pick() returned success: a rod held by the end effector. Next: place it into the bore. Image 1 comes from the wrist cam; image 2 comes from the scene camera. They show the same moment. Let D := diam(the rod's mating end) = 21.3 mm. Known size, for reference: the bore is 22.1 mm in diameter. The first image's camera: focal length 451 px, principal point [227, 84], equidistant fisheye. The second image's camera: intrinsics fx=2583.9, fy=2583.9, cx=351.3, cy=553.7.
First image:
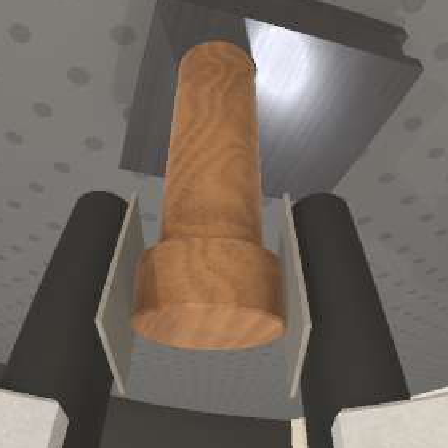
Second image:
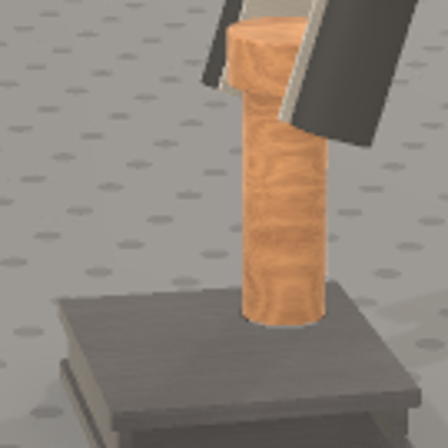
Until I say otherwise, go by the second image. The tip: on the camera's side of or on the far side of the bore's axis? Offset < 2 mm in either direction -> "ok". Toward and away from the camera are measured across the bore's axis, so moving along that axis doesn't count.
ok
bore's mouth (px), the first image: [217, 71]
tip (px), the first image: [217, 71]
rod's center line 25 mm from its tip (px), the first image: [214, 138]
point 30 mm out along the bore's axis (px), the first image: [215, 154]
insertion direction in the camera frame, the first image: [0.01, -0.67, 0.74]
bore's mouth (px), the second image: [283, 312]
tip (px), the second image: [283, 311]
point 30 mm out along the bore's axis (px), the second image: [284, 199]
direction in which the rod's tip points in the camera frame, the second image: [-0.02, 0.91, 0.42]
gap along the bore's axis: 0.2 mm
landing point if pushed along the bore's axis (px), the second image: [283, 312]
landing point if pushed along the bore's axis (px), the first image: [217, 70]
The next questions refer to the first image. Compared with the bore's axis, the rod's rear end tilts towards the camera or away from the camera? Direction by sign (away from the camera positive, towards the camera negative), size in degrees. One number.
+0.1
